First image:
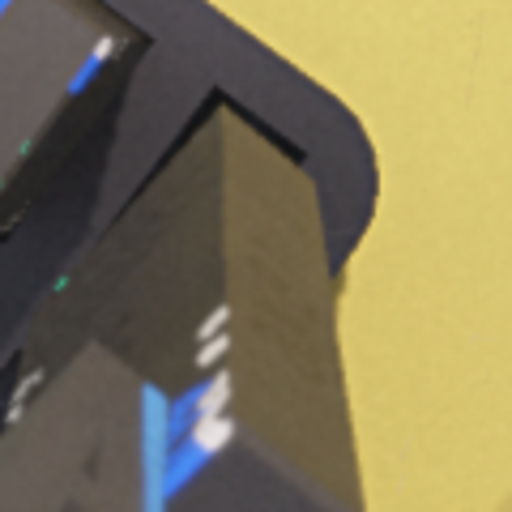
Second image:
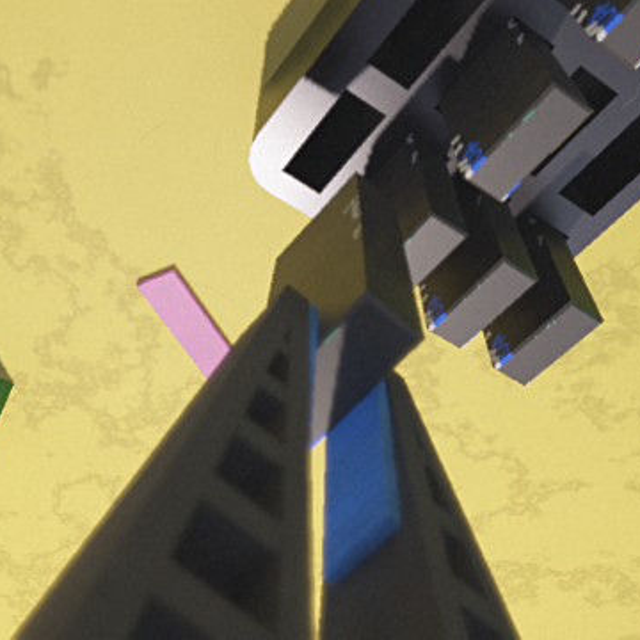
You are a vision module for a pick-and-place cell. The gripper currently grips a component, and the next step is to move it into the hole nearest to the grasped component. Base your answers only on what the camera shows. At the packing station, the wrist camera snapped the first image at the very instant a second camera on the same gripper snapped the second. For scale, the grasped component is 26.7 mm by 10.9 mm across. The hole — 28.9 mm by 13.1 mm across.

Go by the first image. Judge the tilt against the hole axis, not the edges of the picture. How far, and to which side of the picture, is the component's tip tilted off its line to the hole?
2° to the left

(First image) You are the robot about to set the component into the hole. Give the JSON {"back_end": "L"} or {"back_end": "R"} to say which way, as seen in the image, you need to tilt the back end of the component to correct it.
{"back_end": "L"}

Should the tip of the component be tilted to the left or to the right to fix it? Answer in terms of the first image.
The tip should be tilted to the right.

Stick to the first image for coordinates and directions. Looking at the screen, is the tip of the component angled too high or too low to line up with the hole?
Too high

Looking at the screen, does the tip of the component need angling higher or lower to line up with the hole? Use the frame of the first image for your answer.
Lower

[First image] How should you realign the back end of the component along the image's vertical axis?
Tilt it up

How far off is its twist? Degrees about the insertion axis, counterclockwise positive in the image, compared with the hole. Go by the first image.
-5

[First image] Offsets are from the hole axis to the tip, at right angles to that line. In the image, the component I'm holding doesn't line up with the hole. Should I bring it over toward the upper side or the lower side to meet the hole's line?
lower

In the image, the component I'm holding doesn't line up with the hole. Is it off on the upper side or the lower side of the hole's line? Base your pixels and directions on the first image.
upper
